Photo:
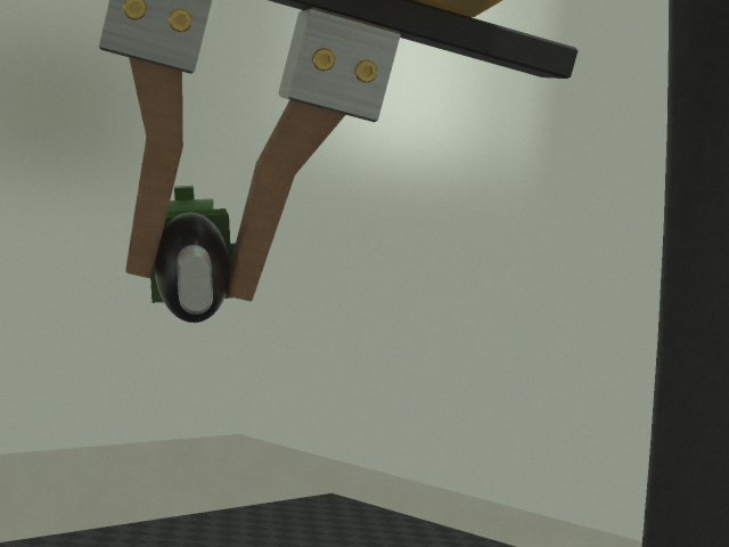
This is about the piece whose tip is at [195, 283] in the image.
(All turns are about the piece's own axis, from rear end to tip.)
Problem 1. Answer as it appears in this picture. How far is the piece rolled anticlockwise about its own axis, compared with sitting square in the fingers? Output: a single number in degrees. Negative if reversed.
17

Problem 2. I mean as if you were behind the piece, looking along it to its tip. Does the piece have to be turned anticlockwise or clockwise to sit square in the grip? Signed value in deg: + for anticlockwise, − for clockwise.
17
